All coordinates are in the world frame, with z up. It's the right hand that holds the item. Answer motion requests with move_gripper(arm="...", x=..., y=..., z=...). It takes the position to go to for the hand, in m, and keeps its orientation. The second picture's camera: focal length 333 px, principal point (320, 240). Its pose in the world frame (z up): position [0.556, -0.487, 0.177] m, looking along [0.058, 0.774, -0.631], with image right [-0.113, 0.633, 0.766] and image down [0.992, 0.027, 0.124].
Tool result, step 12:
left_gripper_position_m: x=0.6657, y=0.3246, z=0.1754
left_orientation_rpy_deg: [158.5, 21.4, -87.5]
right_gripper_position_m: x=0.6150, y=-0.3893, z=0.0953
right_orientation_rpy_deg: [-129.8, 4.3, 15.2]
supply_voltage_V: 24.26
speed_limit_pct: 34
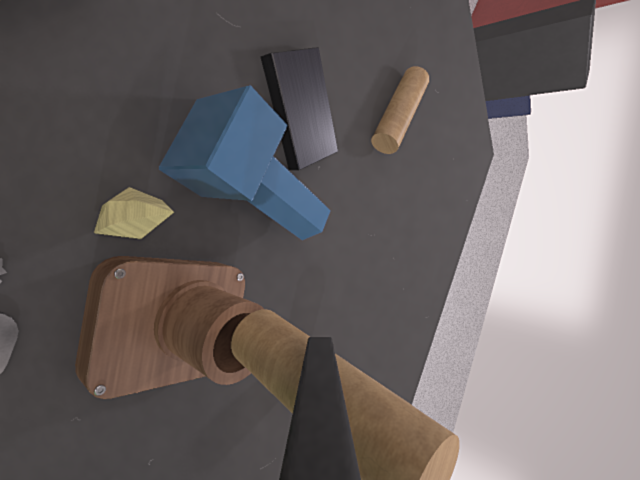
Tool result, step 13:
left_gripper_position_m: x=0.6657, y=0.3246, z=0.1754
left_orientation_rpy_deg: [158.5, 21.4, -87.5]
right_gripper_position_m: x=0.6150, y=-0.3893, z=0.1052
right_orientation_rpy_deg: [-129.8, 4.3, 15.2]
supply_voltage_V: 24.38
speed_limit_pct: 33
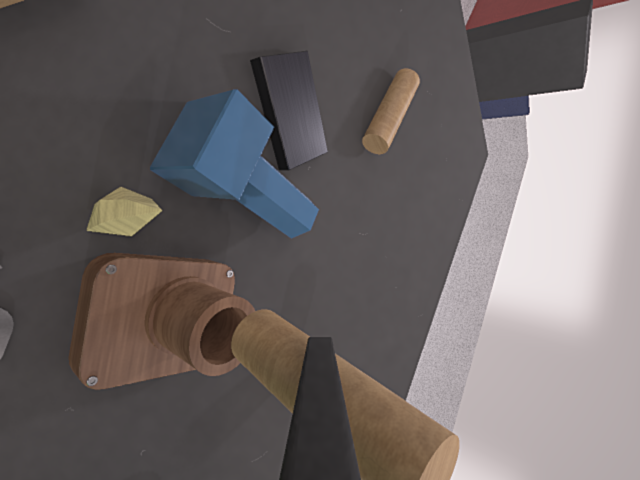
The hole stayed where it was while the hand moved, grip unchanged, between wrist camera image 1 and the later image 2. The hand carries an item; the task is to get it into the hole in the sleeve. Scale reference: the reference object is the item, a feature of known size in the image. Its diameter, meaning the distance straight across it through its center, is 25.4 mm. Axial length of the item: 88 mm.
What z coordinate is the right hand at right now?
0.1052
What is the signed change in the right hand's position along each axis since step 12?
x=0.0000, y=0.0000, z=0.0099
